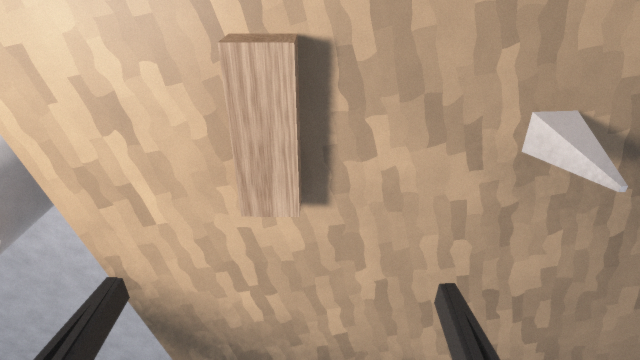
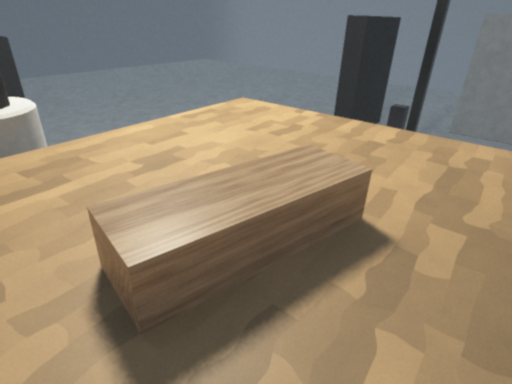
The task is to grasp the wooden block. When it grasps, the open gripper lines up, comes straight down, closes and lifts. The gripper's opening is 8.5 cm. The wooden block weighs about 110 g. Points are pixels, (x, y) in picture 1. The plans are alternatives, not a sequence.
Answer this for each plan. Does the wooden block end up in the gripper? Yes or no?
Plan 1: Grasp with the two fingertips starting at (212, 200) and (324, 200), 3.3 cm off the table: No
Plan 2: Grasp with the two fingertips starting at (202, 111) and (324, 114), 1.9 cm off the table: Yes
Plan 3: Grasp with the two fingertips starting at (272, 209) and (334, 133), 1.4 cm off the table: No
